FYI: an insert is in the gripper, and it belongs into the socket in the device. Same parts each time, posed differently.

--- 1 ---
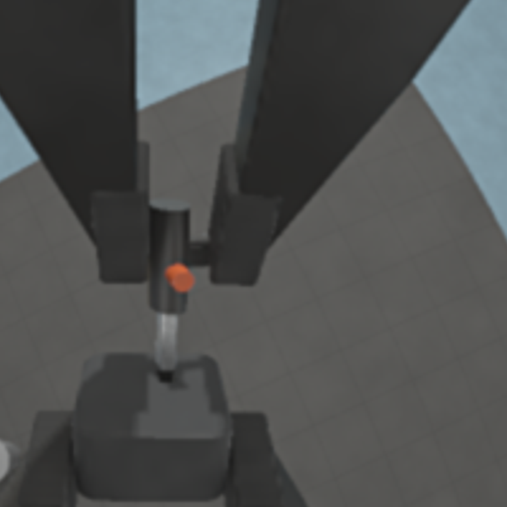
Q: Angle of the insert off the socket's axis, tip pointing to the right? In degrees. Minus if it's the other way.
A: 0

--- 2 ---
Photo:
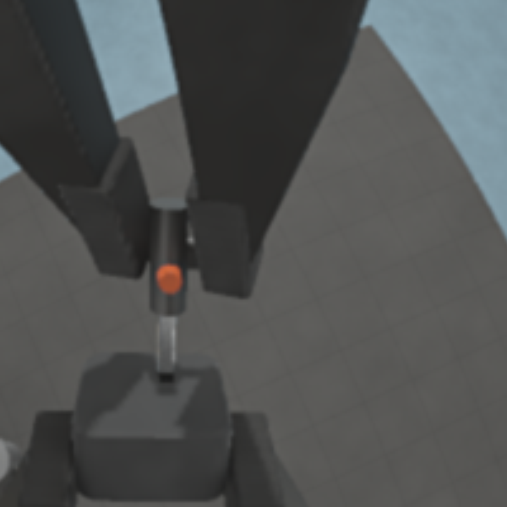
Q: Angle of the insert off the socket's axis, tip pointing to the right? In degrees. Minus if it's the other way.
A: 0

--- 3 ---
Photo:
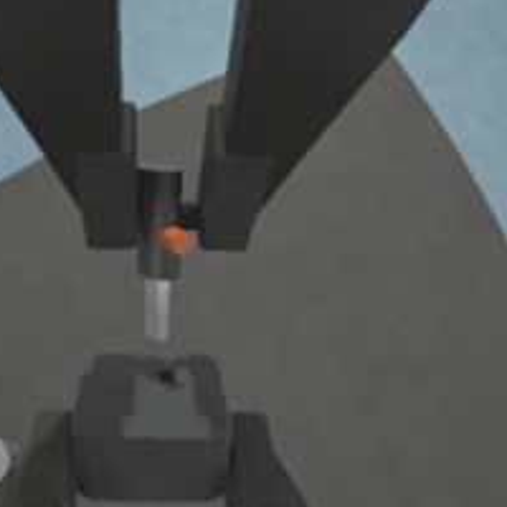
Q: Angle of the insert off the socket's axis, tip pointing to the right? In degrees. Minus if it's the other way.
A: 0
